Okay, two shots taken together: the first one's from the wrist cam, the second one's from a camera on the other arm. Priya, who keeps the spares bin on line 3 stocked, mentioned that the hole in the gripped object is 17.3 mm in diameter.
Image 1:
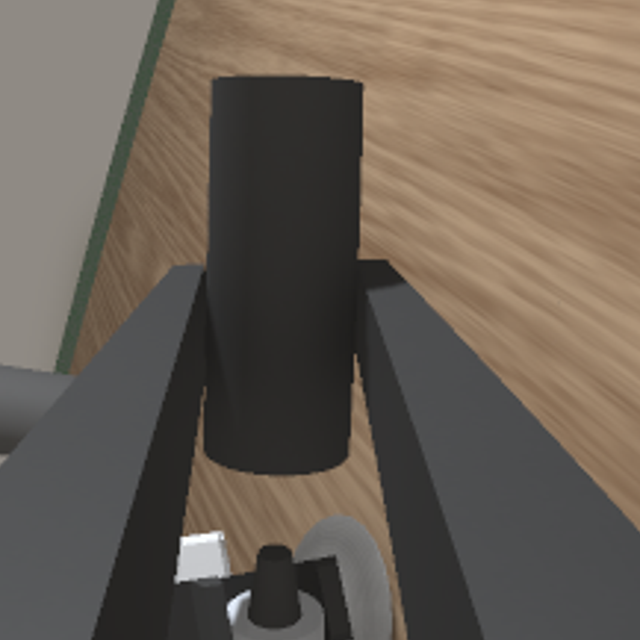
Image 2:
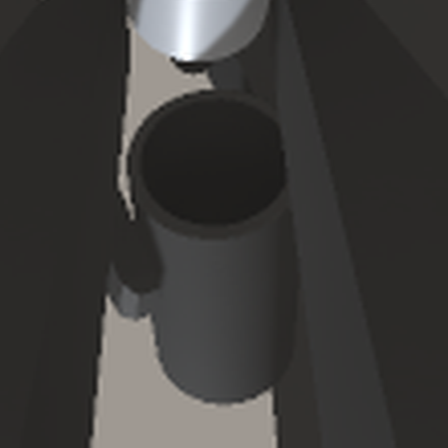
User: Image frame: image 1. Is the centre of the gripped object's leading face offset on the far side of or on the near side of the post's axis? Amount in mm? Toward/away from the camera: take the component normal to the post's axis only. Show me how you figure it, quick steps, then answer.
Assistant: Image 1: leading end at [276, 452], post at [274, 552]
Image 2: leading end at [215, 160], post at [193, 55]
Let g be the gap along the axis, d the offset away from image 1's camera, and s the offset to the right in image 1
s ≈ 0.2 mm
In image 1 it looks 14.2 mm out along the axis: 0.85 g + 0.52 d = 14.2
In image 2 it looks 3.5 mm across the axis (right is positive): 0.45 d + 0.89 s = 3.5
Solving: g = 12.2 mm, d = 7.4 mm
Final answer: 7.4 mm to the far side
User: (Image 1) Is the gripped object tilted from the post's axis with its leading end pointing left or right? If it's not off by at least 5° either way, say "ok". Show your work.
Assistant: Leading end at [276, 452]
50 mm back along its center line: [287, 92]
If it were straight, that would be at [273, 91]
The difference has a component of 14.2 px right
At about 7.6 px/mm, that's 14.2 / 7.6 = 1.9 mm
Its rear end leans asin(1.9 / 50) = 2° that way, so its leading end points left
Final answer: ok
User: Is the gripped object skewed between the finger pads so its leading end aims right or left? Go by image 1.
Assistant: left
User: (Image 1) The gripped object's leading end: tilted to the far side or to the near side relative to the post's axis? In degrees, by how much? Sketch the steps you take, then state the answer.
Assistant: If it were straight, the gripped object would be seen about 65° from end-on
It's seen about 72° from end-on
Its rear end leans 72 - 65 = 7° to the far side, so its leading end points to the near side
Final answer: 7° to the near side
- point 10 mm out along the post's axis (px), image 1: [274, 489]
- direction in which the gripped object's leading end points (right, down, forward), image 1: [-0.02, 1.00, 0.10]
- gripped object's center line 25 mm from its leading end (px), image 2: [221, 260]
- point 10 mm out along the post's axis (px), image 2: [189, 100]
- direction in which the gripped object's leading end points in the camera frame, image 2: [-0.06, -0.68, -0.73]
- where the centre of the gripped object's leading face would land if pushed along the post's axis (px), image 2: [221, 109]
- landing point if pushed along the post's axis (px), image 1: [276, 526]
